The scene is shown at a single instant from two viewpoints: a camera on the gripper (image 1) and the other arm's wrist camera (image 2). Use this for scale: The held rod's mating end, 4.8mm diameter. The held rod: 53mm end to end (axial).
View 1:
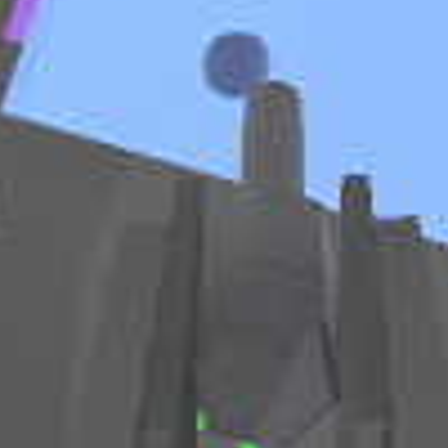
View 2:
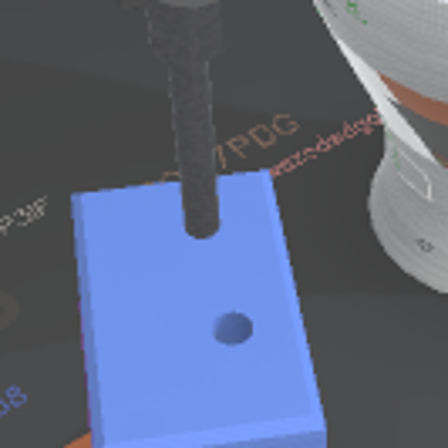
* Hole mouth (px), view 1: (236, 64)
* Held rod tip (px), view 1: (273, 109)
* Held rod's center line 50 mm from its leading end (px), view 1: (266, 363)
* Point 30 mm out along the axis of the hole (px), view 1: (227, 177)
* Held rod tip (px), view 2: (202, 225)
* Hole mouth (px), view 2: (232, 328)
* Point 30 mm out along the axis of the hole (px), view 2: (222, 181)
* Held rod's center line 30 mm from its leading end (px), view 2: (186, 50)
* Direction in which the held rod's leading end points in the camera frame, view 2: [0.02, 0.63, 0.78]
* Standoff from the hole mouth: 19.5 mm
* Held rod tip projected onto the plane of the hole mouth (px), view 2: (210, 317)
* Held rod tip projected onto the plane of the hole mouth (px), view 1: (275, 42)
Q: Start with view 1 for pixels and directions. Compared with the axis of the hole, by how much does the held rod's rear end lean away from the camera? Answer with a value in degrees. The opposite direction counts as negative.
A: 0
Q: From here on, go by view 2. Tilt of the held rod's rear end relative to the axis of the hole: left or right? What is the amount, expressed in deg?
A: 0°
